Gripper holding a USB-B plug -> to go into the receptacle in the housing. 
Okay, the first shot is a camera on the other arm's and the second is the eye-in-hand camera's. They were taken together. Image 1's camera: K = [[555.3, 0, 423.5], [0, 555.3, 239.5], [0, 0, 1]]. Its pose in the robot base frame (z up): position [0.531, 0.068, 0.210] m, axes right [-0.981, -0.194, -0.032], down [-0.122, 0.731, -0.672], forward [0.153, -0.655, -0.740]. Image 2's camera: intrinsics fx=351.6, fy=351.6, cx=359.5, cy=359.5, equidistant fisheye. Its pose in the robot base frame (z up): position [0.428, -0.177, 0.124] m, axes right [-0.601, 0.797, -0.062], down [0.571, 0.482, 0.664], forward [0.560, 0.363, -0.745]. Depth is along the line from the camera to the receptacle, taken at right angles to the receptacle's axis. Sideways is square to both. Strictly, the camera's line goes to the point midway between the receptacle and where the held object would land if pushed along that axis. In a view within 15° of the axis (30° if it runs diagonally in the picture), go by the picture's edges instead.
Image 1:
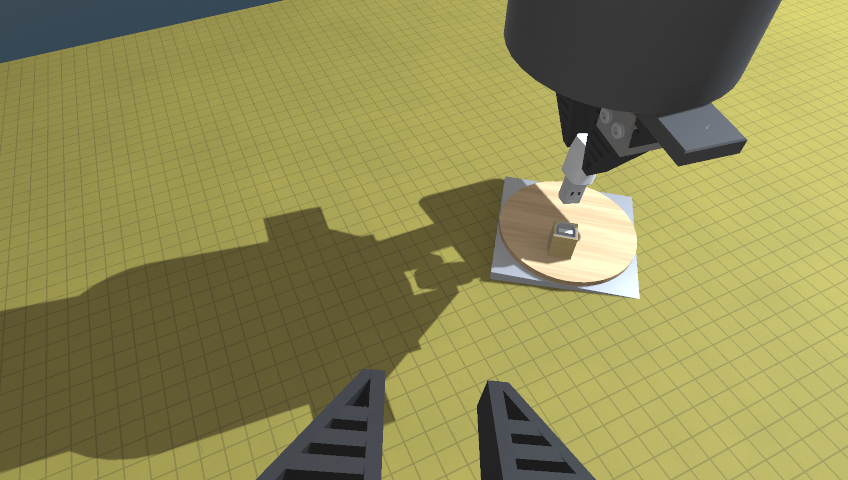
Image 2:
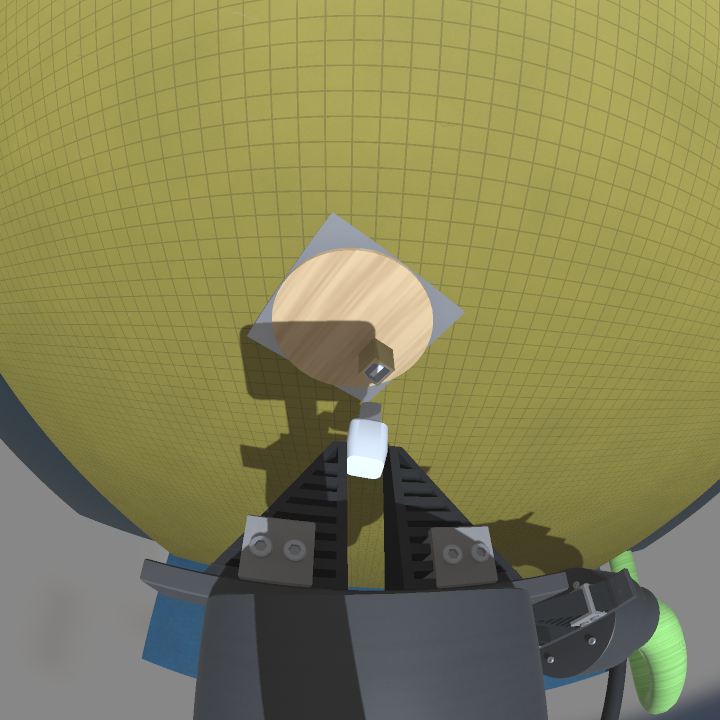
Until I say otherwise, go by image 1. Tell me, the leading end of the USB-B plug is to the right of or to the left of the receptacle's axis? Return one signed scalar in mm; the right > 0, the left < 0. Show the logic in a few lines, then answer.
Leading end at (567, 198), receptacle at (566, 229)
Gap along the axis ≈ 18.6 mm
Pushed straight in, it lands at (557, 227)
Its miss has a component of 8.6 px to the left
Scale that way ≈ 2.2 px/mm
Offset = 8.6 / 2.2 = 3.9 mm
Answer: -3.9

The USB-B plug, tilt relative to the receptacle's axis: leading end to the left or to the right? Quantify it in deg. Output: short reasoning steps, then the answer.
Leading end at (567, 198)
10 mm back along its center line: (574, 180)
If it were straight, that would be at (572, 182)
The difference has a component of 1.3 px to the right
At about 2.39 px/mm, that's 1.3 / 2.39 = 0.5 mm
Its rear end leans asin(0.5 / 10) = 3° that way, so its leading end points to the left
Answer: left, 3 degrees

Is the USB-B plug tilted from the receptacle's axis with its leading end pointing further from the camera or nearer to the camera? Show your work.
Leading end at (567, 198)
10 mm back along its center line: (574, 180)
If it were straight, that would be at (572, 182)
The difference has a component of 2.5 px further from the camera
At about 1.52 px/mm, that's 2.5 / 1.52 = 1.6 mm
Its rear end leans asin(1.6 / 10) = 9° that way, so its leading end points nearer to the camera
Answer: nearer

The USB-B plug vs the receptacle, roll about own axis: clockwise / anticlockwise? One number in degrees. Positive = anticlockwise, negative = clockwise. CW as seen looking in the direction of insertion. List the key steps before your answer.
Across its leading end, its midline runs from (559, 199) to (575, 198)
Matched to the receptacle, that would run from (558, 196) to (576, 201)
So it's rolled about 27° anticlockwise
Answer: 27
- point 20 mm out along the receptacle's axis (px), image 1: (576, 199)
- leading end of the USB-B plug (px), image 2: (369, 410)
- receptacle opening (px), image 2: (376, 372)
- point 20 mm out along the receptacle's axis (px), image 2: (377, 407)
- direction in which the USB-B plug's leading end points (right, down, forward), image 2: [0.08, -0.48, 0.87]
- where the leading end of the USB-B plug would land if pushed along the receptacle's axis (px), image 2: (369, 377)

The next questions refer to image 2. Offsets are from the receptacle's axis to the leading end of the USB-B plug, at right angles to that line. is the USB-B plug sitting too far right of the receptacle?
no

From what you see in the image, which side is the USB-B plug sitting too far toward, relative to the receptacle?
The left

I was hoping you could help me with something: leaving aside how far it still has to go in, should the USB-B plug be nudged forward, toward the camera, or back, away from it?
forward

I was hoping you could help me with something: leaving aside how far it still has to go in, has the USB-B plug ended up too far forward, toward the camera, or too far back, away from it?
back
